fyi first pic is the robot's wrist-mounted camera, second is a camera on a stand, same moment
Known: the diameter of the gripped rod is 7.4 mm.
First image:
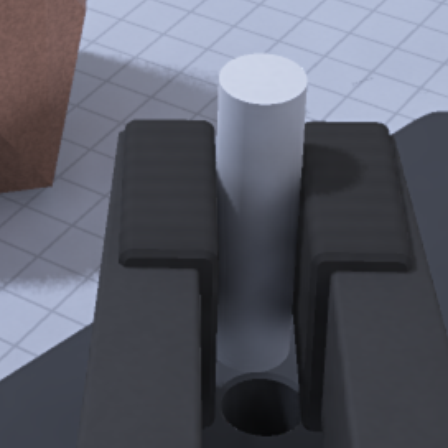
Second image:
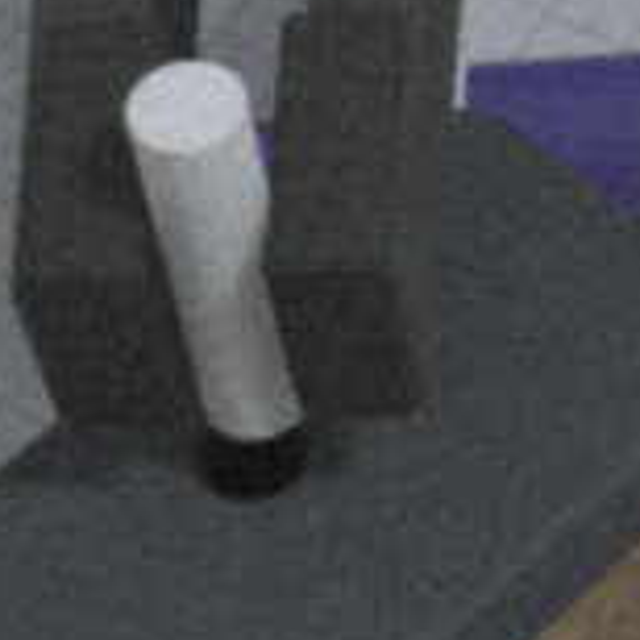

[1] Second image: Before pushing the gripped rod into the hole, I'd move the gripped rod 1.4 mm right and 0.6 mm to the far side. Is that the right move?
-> No. That move goes the wrong way. Tilt the gripped rod's back end 2.0 deg to the near side, pivoting on its lower end. Move the gripped rod 1.4 mm left and 0.6 mm to the far side. Then guide it straight in.
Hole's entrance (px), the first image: (263, 403)
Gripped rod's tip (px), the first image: (249, 344)
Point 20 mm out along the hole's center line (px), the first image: (271, 237)
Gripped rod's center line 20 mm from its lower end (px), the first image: (258, 175)
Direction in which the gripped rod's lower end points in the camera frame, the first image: [0.04, 0.82, 0.57]
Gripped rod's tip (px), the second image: (257, 394)
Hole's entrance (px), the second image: (251, 450)
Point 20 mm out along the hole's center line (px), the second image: (206, 285)
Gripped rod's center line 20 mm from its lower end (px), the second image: (212, 212)
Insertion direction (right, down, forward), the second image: [0.04, 0.62, 0.78]
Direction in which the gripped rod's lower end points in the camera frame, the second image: [0.05, 0.65, 0.76]
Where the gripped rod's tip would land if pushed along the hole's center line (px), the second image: (272, 451)
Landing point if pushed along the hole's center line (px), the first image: (247, 401)
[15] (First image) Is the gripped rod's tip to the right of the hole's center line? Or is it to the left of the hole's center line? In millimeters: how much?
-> 1.5 mm left
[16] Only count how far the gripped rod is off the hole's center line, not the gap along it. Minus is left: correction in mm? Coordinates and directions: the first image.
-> 1.5 mm
